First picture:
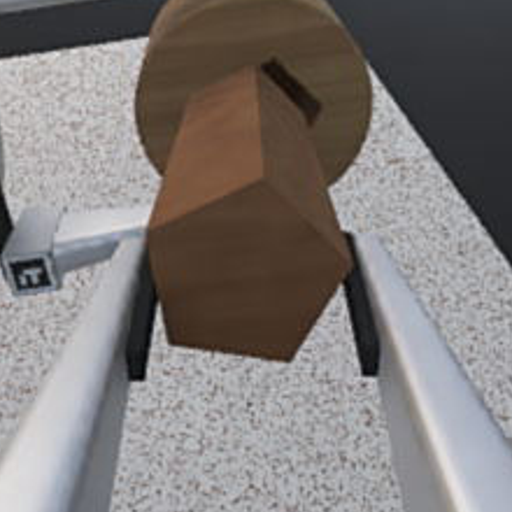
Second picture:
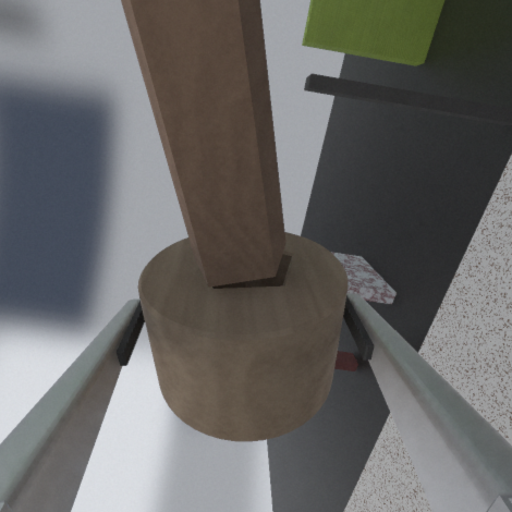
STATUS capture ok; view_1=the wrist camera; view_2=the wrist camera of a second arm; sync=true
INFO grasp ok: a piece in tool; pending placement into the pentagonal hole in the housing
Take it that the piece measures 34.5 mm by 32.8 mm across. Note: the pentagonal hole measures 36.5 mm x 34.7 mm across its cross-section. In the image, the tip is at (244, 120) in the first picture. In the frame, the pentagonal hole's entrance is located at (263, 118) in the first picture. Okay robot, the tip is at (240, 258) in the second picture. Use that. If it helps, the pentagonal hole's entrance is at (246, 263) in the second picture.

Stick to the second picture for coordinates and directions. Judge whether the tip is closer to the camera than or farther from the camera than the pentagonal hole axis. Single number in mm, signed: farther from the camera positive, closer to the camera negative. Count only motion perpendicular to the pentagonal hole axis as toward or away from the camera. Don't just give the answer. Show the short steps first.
The second picture: tip at (240, 258), pentagonal hole at (246, 263)
The first picture: tip at (244, 120), pentagonal hole at (263, 118)
Let g be the gap along the axis, d the offset away from the second picture's camera, and s the offset to the right in the second picture
s ≈ -2.3 mm
In the second picture it looks 1.8 mm out along the axis: 0.87 g + 0.49 d + 0.01 s = 1.8
In the first picture it looks -5.8 mm across the axis (right is positive): 1.0 d - 0.09 s = -5.8
Solving: g = 5.5 mm, d = -6.0 mm
Answer: -6.0

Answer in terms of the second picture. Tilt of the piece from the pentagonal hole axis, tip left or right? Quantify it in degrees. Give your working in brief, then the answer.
Tip at (240, 258)
50 mm back along its center line: (209, 103)
If it were straight, that would be at (235, 100)
The difference has a component of 25.5 px left
At about 3.63 px/mm, that's 25.5 / 3.63 = 7.0 mm
Its tail end leans asin(7.0 / 50) = 8° that way, so its tip points right
Answer: right, 8 deg

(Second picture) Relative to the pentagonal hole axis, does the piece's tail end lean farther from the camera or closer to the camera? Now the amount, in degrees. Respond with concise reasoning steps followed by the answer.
If it were straight, the piece would be seen about 62° from end-on
It's seen about 60° from end-on
Its tail end leans 62 - 60 = 2° closer to the camera, so its tip points farther from the camera
Answer: closer, 2 deg
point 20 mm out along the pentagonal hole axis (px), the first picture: (268, 145)
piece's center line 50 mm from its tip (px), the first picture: (244, 177)
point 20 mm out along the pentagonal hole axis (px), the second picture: (245, 213)
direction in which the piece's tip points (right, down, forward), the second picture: [0.17, 0.84, 0.51]
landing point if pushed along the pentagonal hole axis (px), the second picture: (240, 271)
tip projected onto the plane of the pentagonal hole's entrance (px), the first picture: (243, 113)

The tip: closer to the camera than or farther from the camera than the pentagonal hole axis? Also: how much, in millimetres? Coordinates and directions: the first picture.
closer, 2.6 mm

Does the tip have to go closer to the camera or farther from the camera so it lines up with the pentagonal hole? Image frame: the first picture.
farther
